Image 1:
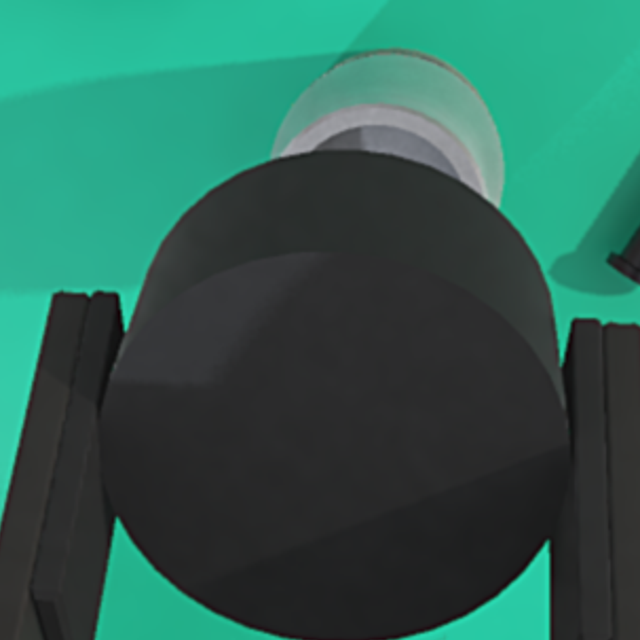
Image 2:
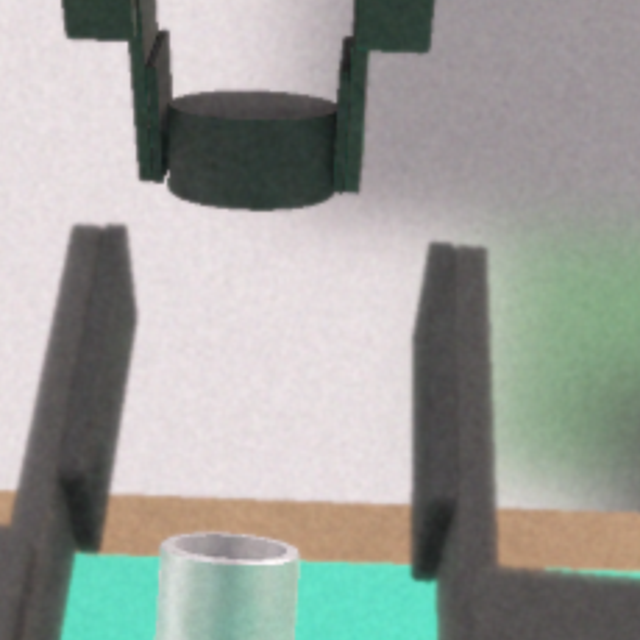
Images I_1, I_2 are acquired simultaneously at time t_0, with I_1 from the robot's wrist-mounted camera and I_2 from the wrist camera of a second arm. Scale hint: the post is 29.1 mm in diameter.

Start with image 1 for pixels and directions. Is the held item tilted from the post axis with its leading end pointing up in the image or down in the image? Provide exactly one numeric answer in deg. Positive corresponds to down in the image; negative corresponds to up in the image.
-18
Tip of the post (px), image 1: [374, 219]
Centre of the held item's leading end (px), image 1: [343, 343]
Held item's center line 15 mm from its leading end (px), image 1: [332, 443]
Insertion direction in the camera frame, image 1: [0.14, -0.26, 0.96]
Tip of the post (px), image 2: [230, 546]
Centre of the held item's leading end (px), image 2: [250, 190]
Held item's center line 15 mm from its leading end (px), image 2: [253, 118]
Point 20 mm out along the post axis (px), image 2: [235, 451]
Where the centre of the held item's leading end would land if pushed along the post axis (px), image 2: [230, 546]
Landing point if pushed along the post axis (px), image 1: [374, 220]
